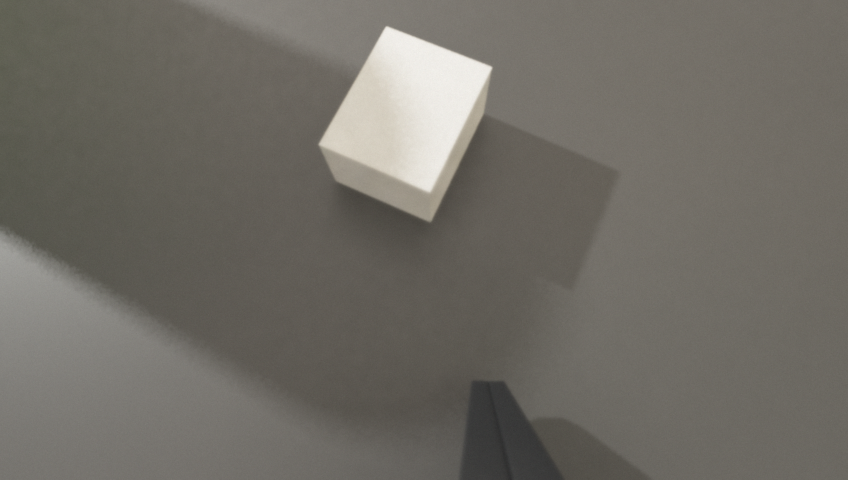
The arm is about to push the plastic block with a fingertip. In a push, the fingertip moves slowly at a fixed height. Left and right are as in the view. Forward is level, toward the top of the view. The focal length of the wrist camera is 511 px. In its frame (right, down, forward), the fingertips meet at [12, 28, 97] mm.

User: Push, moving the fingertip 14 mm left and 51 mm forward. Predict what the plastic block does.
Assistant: It slides along with almost no turn.

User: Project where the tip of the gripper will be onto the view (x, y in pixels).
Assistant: [413, 144]

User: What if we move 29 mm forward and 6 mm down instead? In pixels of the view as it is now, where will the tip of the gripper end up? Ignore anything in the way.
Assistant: [479, 249]

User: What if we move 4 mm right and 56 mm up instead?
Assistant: [604, 389]

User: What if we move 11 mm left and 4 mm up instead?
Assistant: [428, 389]
